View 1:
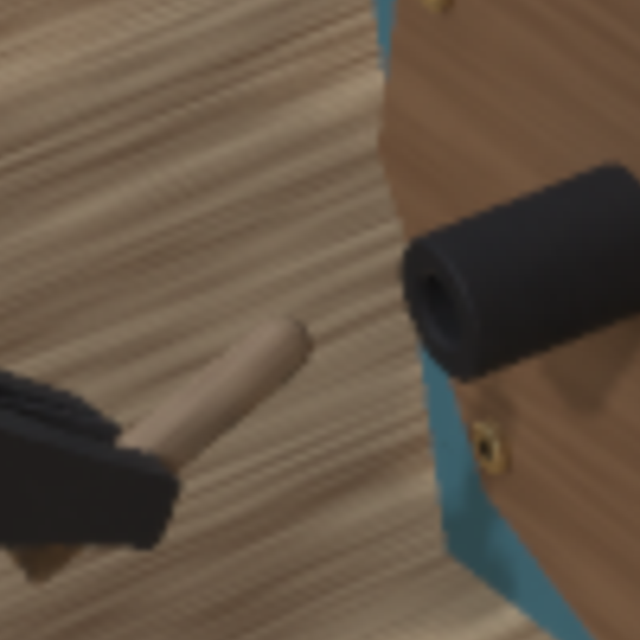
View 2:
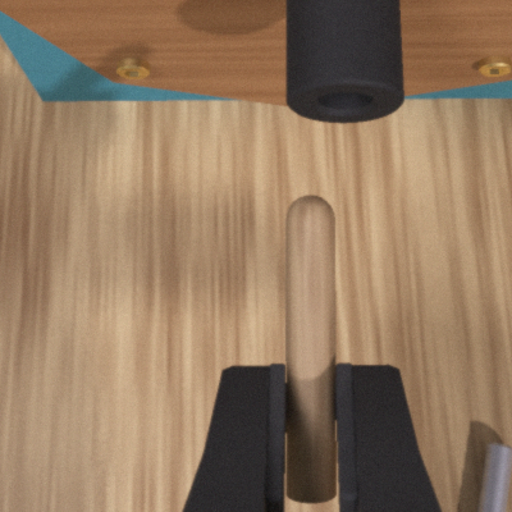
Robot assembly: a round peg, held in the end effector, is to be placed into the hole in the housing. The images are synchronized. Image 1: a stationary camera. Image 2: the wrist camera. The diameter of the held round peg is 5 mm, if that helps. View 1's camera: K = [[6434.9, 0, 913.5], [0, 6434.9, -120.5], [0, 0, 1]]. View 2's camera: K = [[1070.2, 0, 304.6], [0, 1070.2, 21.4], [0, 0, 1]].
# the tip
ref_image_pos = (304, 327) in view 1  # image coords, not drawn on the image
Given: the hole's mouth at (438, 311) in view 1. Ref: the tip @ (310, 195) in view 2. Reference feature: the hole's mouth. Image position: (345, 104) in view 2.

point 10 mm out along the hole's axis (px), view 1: (330, 354)
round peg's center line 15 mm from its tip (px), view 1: (160, 446)
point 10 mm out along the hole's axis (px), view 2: (347, 196)
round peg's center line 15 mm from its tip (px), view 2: (310, 346)
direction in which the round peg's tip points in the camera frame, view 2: [0.00, -1.00, 0.06]
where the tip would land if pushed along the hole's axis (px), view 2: (309, 101)
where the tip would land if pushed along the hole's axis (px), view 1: (413, 284)
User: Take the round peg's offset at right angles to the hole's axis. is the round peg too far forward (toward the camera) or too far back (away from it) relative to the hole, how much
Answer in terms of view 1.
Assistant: too far back, 3 mm
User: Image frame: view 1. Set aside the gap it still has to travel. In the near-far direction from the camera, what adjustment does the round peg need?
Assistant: Move it nearer the camera.
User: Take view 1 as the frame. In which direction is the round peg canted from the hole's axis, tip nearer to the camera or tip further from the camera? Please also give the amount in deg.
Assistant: 12 deg nearer
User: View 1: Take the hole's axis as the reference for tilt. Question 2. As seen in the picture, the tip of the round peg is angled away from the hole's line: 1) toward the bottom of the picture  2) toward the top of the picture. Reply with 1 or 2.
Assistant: 2
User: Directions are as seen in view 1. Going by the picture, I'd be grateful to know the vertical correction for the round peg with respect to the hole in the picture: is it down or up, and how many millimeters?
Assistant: Down, 3 mm
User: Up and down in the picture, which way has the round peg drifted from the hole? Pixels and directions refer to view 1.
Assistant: Up
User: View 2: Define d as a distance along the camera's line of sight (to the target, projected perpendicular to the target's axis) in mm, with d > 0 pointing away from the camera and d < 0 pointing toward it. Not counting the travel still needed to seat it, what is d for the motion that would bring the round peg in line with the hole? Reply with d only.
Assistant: 1
